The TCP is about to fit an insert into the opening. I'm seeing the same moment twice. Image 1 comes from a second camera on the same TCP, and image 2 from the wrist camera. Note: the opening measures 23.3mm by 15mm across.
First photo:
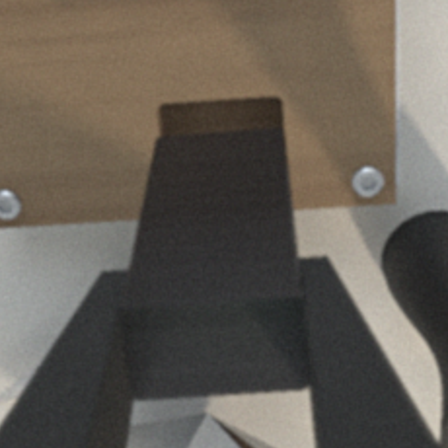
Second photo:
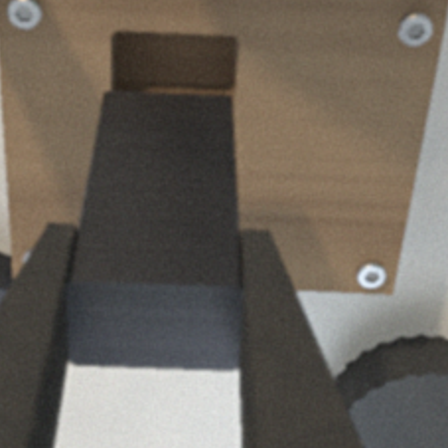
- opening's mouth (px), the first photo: (222, 137)
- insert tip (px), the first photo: (222, 168)
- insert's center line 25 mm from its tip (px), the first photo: (220, 236)
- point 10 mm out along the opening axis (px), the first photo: (221, 158)
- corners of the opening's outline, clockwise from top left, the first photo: (155, 103), (282, 95), (286, 170), (164, 178)
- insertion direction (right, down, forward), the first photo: [0.01, -0.44, 0.90]
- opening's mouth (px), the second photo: (173, 72)
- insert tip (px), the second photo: (167, 129)
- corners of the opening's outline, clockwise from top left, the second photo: (110, 30), (240, 35), (234, 112), (110, 107)
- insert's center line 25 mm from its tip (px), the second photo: (162, 205)
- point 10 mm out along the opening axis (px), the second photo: (172, 95)
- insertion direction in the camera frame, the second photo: [0.02, -0.58, 0.82]
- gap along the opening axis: 19 mm
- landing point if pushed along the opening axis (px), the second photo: (170, 82)
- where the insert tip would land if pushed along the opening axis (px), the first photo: (224, 127)
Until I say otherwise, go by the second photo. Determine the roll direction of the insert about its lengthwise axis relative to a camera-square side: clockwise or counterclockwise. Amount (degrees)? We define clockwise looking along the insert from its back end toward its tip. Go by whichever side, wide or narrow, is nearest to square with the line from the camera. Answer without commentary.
2 degrees counterclockwise
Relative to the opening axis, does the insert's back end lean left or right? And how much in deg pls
0 degrees
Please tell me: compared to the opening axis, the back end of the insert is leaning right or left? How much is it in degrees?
0 degrees
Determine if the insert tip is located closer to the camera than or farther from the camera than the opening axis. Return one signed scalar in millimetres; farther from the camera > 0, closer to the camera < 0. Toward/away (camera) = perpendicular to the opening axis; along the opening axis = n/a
2
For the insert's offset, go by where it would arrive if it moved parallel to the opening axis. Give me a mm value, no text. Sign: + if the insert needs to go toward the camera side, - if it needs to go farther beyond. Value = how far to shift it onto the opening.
2
